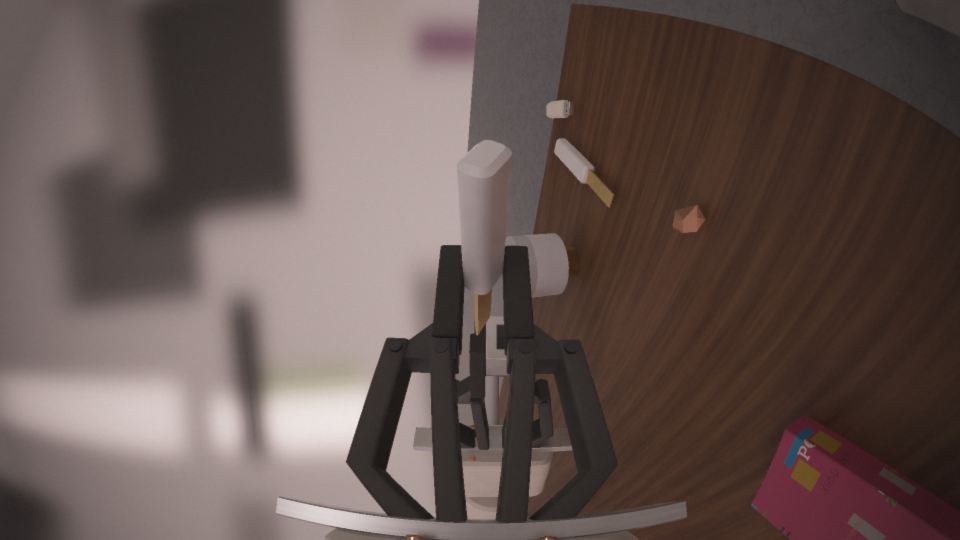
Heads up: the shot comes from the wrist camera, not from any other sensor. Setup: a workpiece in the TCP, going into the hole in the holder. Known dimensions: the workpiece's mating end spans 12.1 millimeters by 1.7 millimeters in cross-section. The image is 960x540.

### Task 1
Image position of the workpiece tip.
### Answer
[483, 325]
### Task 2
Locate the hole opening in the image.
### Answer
[501, 336]
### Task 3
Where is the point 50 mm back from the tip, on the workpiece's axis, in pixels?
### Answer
[483, 264]
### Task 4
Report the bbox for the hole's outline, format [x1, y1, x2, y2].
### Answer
[496, 324, 505, 349]
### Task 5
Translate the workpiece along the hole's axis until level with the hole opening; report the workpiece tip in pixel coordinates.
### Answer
[483, 342]
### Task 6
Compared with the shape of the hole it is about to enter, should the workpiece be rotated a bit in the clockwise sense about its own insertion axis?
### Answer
No
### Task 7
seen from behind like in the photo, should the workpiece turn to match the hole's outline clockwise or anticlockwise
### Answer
anticlockwise
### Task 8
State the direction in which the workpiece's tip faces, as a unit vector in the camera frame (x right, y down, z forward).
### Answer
[-0.01, 0.59, 0.80]
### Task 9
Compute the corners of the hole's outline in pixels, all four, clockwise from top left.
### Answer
[496, 324], [505, 324], [505, 349], [496, 349]
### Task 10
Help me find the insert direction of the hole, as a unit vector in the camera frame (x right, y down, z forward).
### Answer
[-0.01, 0.59, 0.80]
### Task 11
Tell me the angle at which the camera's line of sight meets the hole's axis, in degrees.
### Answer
26°
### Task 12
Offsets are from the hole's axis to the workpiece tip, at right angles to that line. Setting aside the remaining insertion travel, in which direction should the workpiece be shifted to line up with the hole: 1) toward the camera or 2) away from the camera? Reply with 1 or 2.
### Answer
2
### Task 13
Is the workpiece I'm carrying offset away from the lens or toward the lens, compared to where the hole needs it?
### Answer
It's offset toward the lens.
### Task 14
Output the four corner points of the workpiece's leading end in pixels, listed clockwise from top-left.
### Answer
[488, 316], [489, 317], [477, 335], [476, 334]
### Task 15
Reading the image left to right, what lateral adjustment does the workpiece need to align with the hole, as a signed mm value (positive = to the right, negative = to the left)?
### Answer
+10 mm
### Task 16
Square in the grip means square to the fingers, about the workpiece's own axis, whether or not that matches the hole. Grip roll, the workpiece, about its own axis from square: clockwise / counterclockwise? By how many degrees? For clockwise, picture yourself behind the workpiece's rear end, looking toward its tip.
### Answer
clockwise, 29°
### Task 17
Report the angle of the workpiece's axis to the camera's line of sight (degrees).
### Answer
28°
